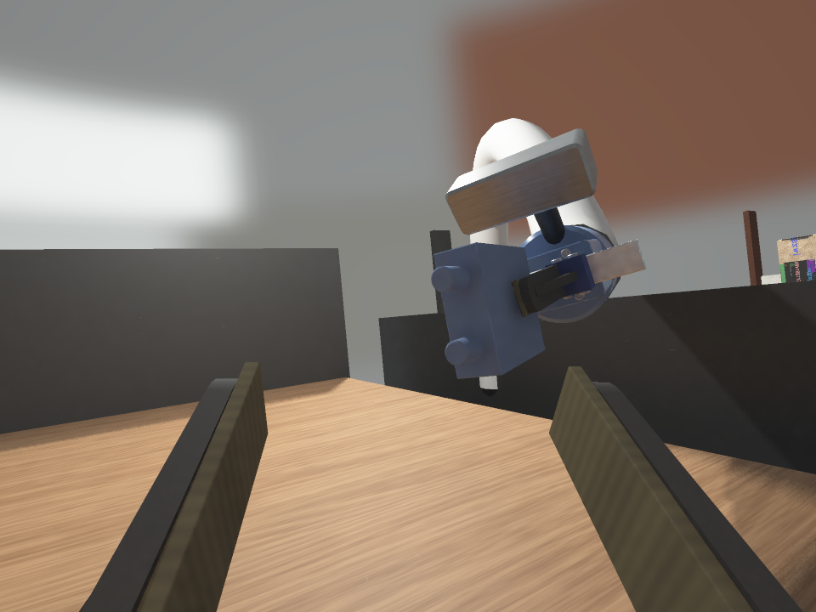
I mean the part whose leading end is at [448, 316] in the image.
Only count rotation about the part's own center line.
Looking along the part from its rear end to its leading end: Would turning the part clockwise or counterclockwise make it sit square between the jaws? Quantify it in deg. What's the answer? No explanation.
Clockwise, 5.3 deg
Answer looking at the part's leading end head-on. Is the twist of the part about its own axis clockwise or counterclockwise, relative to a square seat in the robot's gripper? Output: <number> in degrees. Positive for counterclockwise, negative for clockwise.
-5.3
